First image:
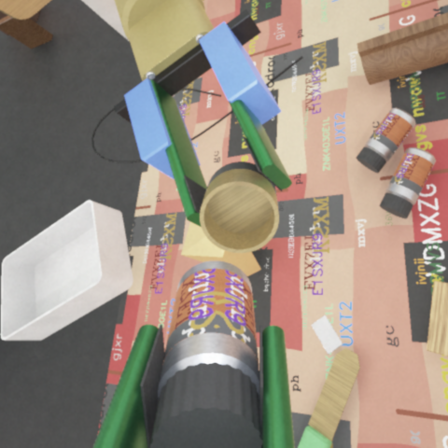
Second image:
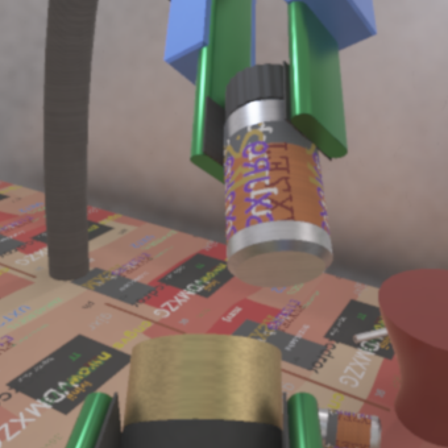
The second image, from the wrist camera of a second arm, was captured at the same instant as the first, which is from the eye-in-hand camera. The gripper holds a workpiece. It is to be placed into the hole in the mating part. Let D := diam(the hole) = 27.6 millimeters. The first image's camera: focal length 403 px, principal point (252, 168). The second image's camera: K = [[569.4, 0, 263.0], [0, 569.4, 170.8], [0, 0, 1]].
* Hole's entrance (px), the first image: (239, 218)
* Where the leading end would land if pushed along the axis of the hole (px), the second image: (282, 364)
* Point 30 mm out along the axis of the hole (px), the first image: (235, 260)
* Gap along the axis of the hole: 22 mm
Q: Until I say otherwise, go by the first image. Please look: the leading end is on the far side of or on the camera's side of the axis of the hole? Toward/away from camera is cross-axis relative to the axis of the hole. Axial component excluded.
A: Far side
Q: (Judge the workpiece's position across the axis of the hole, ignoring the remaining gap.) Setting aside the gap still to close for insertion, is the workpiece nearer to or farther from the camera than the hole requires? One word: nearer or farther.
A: farther
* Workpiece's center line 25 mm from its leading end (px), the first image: (212, 341)
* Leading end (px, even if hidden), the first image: (214, 289)
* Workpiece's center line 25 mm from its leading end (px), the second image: (273, 183)
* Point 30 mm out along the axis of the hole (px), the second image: (213, 223)
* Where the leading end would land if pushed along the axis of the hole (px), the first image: (220, 255)
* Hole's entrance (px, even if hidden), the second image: (207, 354)
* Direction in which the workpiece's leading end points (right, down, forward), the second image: [0.06, 0.84, -0.55]
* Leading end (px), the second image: (280, 270)
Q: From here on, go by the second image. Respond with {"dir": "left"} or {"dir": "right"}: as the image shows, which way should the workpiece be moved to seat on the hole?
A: {"dir": "left"}
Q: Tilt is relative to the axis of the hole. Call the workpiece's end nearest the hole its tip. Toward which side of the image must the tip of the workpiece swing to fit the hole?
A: Left
